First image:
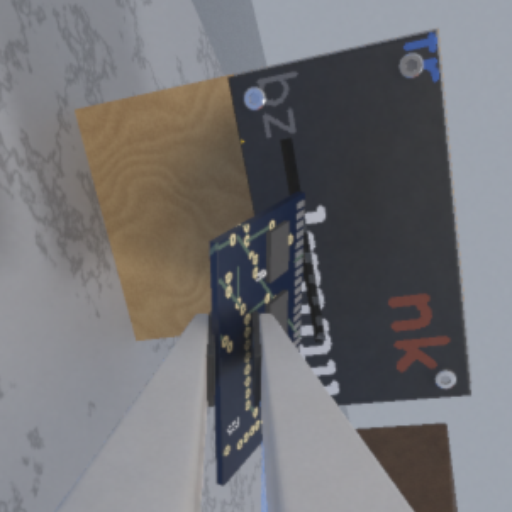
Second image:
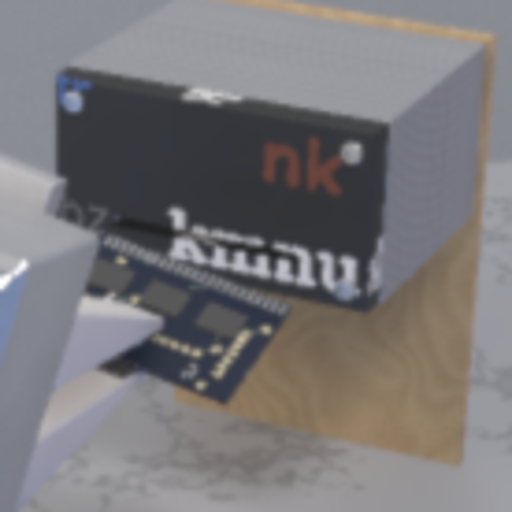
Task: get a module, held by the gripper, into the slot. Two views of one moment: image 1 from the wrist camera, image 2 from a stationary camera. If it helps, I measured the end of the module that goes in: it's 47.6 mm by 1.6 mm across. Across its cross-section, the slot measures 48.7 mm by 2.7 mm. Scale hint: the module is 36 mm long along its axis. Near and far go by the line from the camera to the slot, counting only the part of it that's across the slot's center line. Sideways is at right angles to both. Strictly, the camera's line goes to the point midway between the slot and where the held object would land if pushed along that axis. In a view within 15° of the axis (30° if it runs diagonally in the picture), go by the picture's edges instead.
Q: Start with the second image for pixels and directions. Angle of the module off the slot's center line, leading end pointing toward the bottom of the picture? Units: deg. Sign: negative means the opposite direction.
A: -10
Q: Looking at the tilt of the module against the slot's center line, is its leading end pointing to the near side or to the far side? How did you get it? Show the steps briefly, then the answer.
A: Leading end at (197, 271)
30 mm back along its center line: (140, 347)
If it were straight, that would be at (138, 318)
The difference has a component of 18.7 px to the far side
At about 3.72 px/mm, that's 18.7 / 3.72 = 5.0 mm
Its tail end leans asin(5.0 / 30) = 10° that way, so its leading end points to the near side
Answer: Near side
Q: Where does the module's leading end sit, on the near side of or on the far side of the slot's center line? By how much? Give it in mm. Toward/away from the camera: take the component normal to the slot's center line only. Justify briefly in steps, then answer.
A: The second image: leading end at (197, 271), slot at (202, 238)
The first image: leading end at (298, 302), slot at (304, 245)
Let g be the gap along the axis, d the offset away from the second image's camera, and s the offset downward in the second image
s ≈ 5.2 mm
In the second image it looks 5.4 mm out along the axis: 0.54 g + 0.84 d - 0.01 s = 5.4
In the first image it looks 5.4 mm across the axis (right is positive): -1.0 d - 0.08 s = 5.4
Solving: g = 19.1 mm, d = -5.8 mm
Answer: 5.8 mm to the near side
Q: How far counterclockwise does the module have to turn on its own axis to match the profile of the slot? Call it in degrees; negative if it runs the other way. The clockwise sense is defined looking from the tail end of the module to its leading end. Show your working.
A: Across its leading end, its midline runs from (106, 235) to (290, 307)
Matched to the slot, that would run from (106, 252) to (291, 290)
So it's rolled about 12° clockwise
Answer: 12
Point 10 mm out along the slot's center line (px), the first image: (297, 256)
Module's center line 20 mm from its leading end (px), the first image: (257, 338)
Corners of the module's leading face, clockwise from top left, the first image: (297, 193), (305, 194), (298, 398), (292, 396)
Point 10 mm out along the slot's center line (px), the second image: (184, 253)
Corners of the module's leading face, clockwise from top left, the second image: (106, 232), (291, 305), (290, 310), (106, 238)
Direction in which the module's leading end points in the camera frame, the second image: [0.41, -0.60, 0.68]
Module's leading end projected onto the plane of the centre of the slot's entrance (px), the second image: (232, 243)
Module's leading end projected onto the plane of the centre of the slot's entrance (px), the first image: (311, 276)
